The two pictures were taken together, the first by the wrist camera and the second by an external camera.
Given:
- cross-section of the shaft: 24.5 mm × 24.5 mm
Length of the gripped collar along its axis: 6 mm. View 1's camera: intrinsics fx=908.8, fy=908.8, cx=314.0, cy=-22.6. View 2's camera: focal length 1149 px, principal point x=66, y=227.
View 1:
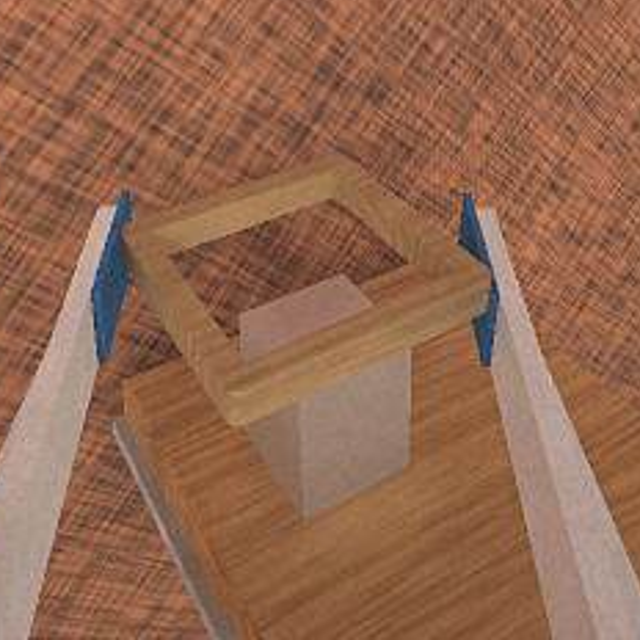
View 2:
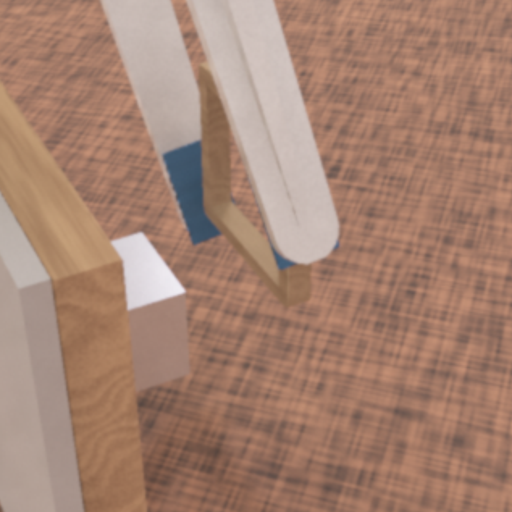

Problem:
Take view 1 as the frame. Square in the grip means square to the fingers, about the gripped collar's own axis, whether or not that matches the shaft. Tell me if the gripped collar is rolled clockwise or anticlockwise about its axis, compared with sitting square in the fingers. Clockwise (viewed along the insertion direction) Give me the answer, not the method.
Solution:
anticlockwise

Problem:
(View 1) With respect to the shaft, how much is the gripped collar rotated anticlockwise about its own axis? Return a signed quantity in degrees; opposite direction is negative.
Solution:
0
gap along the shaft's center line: 27 mm
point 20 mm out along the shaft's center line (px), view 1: x=319, y=240
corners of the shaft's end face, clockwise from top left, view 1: x=238, y=314, x=342, y=273, x=410, y=341, x=298, y=392
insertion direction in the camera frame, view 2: [-0.94, 0.28, -0.22]
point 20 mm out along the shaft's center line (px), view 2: x=243, y=277

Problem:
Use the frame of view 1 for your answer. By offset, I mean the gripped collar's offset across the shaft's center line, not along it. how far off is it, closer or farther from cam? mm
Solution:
closer, 21 mm

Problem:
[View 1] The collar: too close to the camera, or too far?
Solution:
Too close
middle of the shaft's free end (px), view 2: x=165, y=302
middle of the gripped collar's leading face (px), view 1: x=297, y=281
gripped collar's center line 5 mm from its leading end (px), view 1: x=296, y=255
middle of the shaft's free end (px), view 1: x=322, y=327
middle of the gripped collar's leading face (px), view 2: x=241, y=184
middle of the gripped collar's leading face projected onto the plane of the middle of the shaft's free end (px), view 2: x=138, y=215

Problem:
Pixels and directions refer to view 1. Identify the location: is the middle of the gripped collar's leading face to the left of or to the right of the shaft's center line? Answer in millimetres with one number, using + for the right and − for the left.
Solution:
-4
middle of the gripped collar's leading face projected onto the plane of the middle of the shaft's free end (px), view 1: x=303, y=411
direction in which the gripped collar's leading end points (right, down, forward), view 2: [-0.93, 0.28, -0.22]
